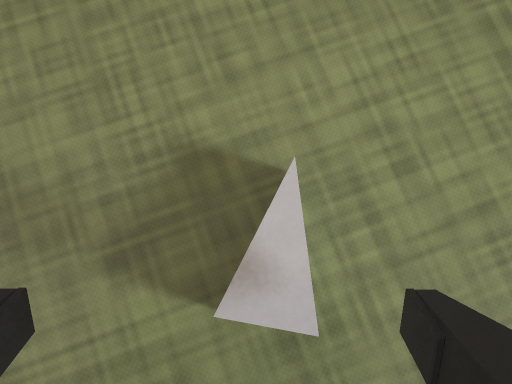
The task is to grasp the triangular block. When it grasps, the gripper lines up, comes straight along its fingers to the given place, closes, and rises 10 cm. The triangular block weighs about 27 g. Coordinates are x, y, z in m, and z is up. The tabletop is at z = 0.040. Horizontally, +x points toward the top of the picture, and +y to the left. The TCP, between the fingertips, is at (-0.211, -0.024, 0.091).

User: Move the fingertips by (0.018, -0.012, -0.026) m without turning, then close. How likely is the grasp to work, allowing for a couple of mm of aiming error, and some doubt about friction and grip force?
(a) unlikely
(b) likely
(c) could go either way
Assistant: c

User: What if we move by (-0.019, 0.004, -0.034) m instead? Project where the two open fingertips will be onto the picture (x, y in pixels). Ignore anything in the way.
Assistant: (63, 355) and (361, 355)

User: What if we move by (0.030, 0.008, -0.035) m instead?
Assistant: (66, 222) and (345, 223)

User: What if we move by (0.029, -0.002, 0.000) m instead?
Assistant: (47, 212) and (402, 213)

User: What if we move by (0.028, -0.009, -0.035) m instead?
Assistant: (110, 226) and (389, 227)

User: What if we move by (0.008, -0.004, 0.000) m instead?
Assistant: (49, 280) and (414, 281)

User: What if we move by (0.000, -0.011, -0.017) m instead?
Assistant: (91, 304) and (416, 305)
